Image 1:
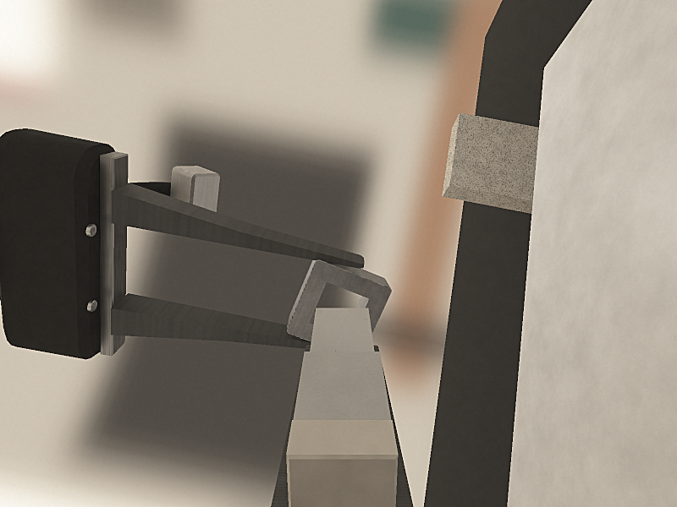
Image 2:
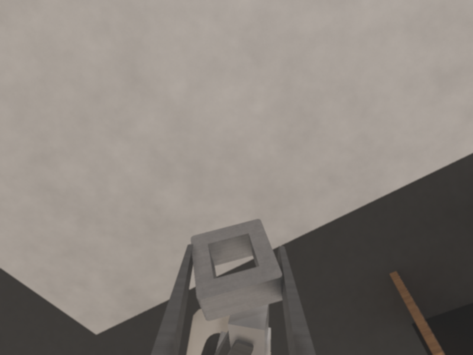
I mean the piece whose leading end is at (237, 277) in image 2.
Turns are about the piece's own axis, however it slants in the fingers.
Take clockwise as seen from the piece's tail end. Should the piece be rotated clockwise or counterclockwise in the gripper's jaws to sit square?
Clockwise

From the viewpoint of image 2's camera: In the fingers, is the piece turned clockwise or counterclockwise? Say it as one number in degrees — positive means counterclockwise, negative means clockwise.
12

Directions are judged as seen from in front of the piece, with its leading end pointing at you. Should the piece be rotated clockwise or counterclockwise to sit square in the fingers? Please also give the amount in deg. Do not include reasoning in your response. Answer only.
Counterclockwise, 12°

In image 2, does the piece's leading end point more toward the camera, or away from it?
Away
